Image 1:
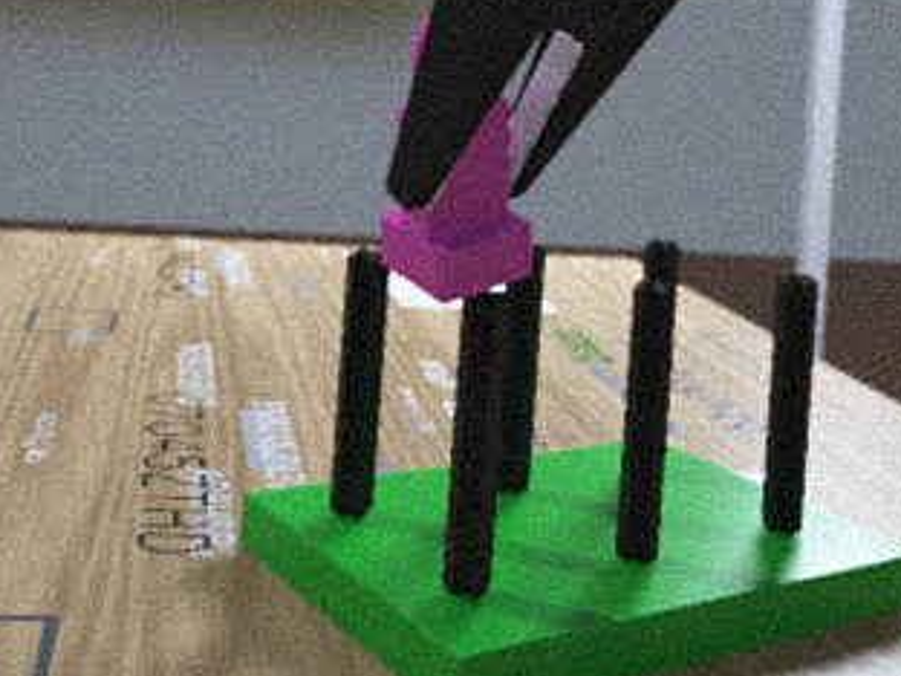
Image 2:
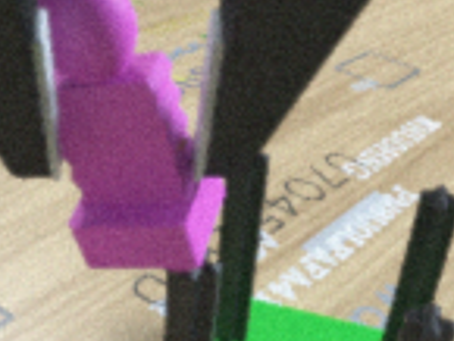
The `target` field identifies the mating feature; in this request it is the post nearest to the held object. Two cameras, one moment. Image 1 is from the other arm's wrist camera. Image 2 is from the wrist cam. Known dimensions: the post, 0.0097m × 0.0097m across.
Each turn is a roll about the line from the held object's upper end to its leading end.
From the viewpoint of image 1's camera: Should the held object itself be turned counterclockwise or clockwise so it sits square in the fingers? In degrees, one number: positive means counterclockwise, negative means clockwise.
18
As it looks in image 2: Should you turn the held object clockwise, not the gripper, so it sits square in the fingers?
No
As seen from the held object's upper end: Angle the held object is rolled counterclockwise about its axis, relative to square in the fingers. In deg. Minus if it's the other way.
-18
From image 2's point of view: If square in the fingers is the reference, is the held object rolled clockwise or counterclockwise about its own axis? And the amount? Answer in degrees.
Clockwise, 18 deg
